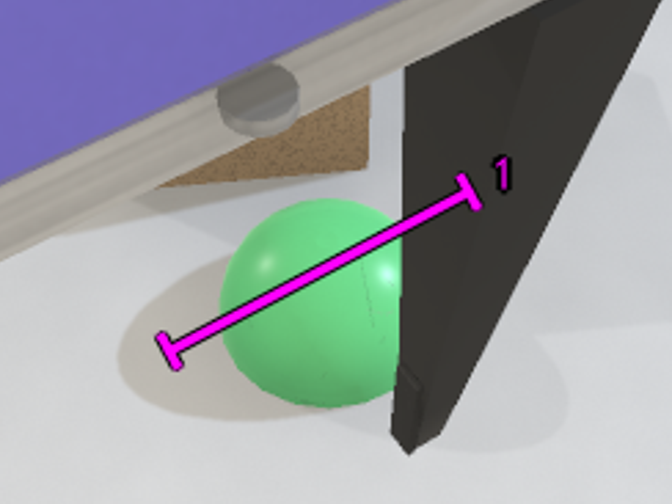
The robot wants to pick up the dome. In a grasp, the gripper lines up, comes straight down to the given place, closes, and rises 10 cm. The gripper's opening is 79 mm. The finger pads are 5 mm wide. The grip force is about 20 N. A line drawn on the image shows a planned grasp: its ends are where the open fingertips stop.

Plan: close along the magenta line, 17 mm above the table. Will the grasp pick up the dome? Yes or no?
No
